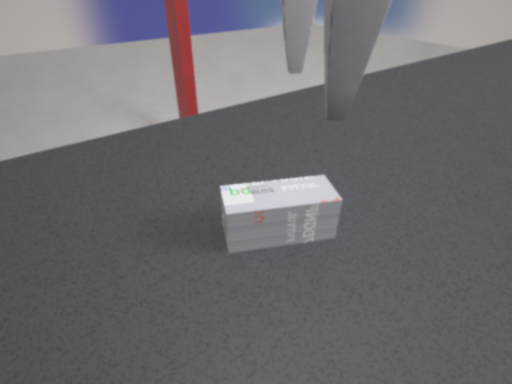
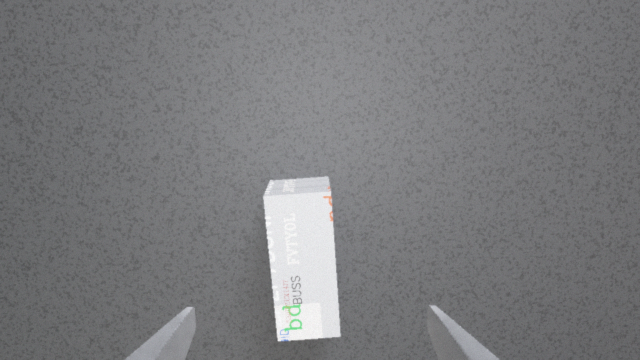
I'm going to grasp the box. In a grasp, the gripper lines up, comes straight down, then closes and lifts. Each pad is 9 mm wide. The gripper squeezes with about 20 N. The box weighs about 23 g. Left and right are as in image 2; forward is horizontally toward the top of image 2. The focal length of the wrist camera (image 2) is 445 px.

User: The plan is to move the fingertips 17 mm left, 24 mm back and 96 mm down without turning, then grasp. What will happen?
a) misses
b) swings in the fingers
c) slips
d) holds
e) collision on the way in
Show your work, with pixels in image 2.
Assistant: Open fingertips: (210, 268) and (351, 267)
Their height above the table: 10 mm
Way in: clear.
The fingers overlap it by 25 mm from their tips.
Width at the pads: 33 mm
Once gripped, the pads press on it head-on.
Weight: about 23 g
Center of mass: (304, 256), 10 mm horizontally from the middle of where it's gripped
The pads can hold that.
Answer: d
